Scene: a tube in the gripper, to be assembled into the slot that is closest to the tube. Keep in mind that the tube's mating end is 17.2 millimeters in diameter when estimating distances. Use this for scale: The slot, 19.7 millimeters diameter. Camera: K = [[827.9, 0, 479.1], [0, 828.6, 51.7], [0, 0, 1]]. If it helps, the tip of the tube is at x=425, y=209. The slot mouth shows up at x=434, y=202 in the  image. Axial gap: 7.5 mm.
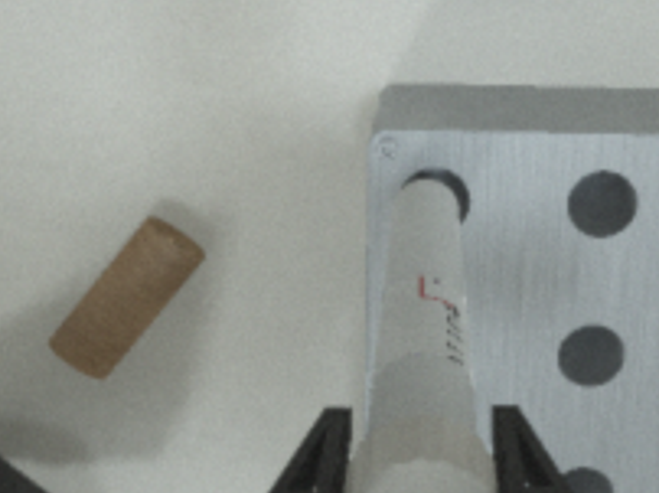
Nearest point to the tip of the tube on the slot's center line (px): x=434, y=213

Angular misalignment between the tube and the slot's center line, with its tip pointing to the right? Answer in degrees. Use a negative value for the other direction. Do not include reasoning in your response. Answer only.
0
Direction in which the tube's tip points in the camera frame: [-0.06, -0.20, 0.98]
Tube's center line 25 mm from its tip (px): x=424, y=251
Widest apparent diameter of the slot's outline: 73 px
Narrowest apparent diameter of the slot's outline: 68 px
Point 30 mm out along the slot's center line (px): x=435, y=251
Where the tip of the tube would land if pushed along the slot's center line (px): x=425, y=198
